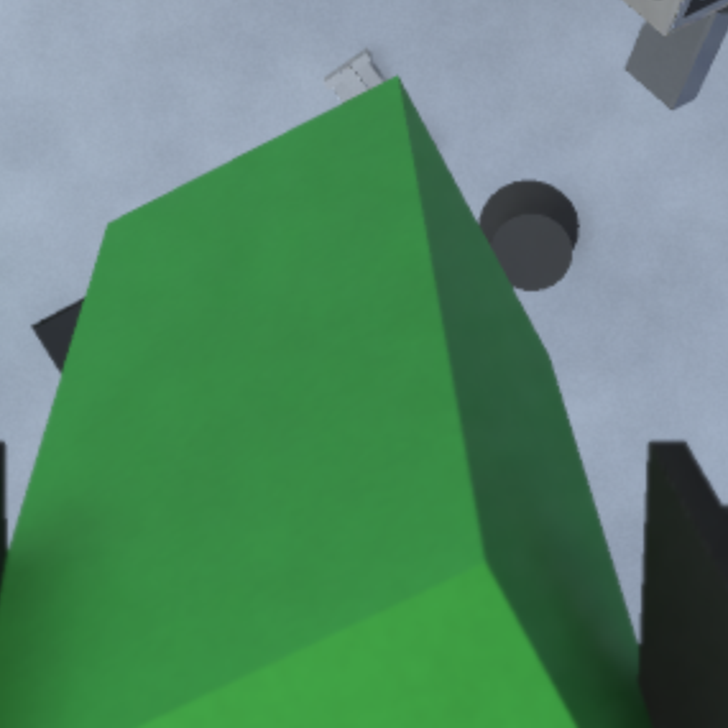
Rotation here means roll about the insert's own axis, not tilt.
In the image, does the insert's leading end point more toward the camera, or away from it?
away
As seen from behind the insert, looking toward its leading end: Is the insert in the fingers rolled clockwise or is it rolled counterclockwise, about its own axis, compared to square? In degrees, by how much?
28.6 degrees counterclockwise
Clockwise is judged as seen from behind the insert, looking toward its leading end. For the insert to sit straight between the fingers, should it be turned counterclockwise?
no
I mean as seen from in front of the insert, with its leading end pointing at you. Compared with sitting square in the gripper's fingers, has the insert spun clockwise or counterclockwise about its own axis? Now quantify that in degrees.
28.6 degrees clockwise
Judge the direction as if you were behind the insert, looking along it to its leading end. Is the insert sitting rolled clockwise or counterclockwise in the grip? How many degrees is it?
28.6 degrees counterclockwise
